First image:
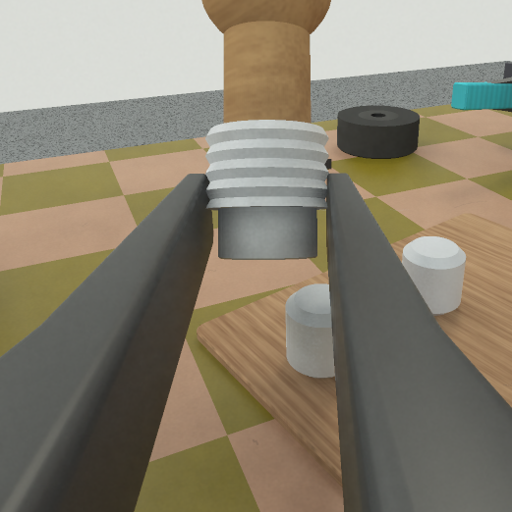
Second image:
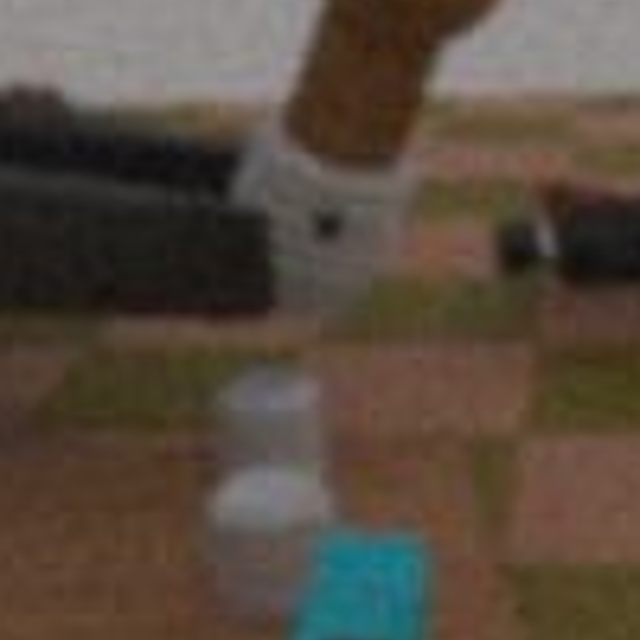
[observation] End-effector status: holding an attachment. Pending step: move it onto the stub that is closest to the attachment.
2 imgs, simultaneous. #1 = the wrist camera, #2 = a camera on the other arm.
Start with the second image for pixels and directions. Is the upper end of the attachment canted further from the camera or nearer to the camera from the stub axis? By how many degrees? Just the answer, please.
17° nearer
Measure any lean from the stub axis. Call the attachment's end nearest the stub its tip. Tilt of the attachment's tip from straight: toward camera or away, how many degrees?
Away, 17°
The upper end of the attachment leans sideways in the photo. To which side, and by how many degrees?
Right, 20°
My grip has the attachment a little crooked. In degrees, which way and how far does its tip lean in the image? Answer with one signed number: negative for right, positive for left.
20°
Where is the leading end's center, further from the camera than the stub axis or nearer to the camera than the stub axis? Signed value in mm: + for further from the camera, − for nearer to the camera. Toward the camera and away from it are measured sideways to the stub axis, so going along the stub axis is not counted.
10.5
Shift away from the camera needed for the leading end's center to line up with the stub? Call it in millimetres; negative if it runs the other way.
-10.5
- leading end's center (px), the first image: (268, 257)
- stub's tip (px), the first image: (321, 298)
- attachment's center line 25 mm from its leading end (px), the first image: (267, 137)
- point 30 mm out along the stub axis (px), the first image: (322, 170)
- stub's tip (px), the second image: (265, 382)
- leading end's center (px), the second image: (288, 284)
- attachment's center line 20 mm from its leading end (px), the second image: (327, 176)
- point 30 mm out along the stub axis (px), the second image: (248, 188)
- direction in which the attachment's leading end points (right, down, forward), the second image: [-0.38, 0.81, 0.45]
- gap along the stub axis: 11.8 mm
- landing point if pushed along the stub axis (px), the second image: (294, 356)
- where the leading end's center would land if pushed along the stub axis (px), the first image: (269, 305)
